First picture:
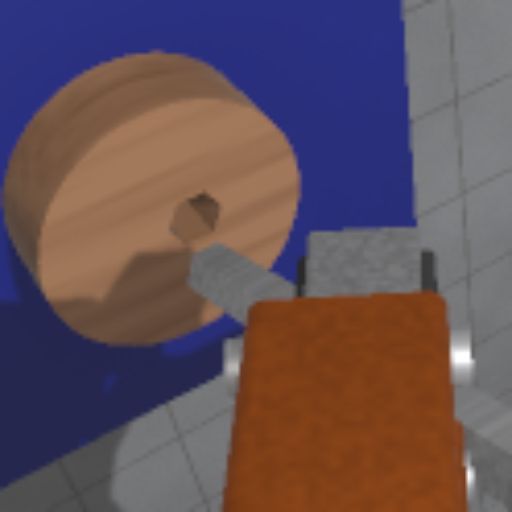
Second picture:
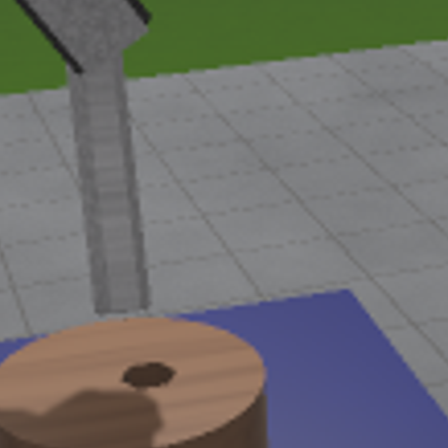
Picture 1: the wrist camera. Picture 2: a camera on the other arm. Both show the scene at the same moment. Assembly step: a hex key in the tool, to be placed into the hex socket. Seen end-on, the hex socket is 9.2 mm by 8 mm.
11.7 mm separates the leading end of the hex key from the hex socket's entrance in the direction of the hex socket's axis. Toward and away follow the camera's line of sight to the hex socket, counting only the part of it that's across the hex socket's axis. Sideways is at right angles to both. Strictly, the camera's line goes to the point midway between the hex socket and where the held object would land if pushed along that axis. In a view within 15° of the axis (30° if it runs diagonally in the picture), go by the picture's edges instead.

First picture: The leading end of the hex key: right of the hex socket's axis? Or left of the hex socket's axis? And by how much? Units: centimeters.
Left, 0.3 cm
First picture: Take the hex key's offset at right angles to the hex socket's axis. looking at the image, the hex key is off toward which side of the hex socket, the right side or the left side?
the left side
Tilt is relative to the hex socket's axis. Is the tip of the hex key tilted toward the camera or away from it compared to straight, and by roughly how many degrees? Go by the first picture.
Away from the camera, 20°
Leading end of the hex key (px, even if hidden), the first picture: [212, 270]
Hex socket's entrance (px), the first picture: [195, 218]
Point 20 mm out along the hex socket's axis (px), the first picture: [259, 293]
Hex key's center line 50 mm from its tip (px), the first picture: [391, 383]
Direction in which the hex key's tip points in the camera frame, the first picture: [-0.49, -0.31, 0.82]
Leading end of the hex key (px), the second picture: [123, 311]
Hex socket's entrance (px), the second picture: [148, 375]
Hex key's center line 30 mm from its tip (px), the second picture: [100, 117]
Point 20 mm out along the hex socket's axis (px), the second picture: [139, 258]
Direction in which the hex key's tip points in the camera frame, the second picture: [0.12, 0.99, -0.01]
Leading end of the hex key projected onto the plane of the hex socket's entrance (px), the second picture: [129, 379]
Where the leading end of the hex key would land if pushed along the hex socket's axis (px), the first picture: [177, 228]
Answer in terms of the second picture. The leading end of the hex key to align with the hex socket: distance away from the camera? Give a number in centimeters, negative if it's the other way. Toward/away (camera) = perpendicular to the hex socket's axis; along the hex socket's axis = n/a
0.1
